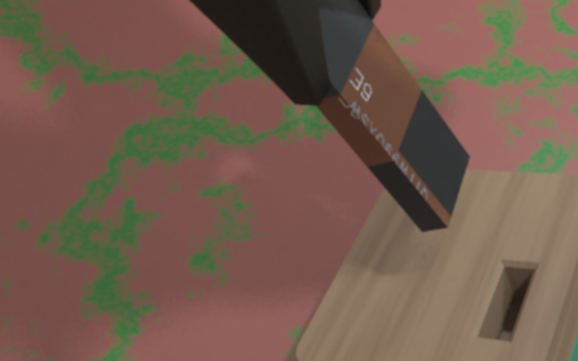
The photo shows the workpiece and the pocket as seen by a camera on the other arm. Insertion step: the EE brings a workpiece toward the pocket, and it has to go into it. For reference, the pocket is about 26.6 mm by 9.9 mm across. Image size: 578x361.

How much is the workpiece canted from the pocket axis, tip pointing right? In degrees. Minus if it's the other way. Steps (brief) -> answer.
Tip at (447, 194)
50 mm back along its center line: (338, 54)
If it were straight, that would be at (390, 37)
The difference has a component of 54.8 px left
At about 4.45 px/mm, that's 54.8 / 4.45 = 12.3 mm
Its back end leans asin(12.3 / 50) = 14° that way, so its tip points right
Answer: 14

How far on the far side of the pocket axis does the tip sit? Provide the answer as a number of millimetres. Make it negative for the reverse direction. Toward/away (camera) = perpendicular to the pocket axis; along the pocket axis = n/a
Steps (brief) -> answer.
Tip at (447, 194), pocket at (505, 299)
Gap along the axis ≈ 42.3 mm
Pushed straight in, it lands at (484, 296)
Its miss has a component of 9.6 px farther from the camera
Scale that way ≈ 2.57 px/mm
Offset = 9.6 / 2.57 = 3.7 mm
Answer: 3.7

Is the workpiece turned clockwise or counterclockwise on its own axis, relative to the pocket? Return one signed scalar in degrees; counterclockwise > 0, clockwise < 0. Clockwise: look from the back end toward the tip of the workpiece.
4

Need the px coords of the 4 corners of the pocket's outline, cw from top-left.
(503, 263), (533, 266), (508, 338), (475, 334)

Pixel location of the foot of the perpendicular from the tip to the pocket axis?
(470, 196)
